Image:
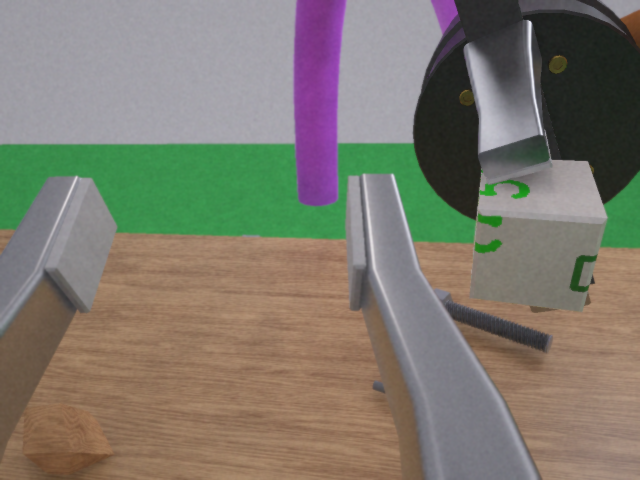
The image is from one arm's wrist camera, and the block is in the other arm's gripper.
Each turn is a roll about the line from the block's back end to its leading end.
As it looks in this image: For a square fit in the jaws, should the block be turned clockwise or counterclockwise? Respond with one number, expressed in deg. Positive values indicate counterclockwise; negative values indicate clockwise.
+22
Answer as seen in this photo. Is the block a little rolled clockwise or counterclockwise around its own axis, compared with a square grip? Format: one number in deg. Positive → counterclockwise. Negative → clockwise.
-22
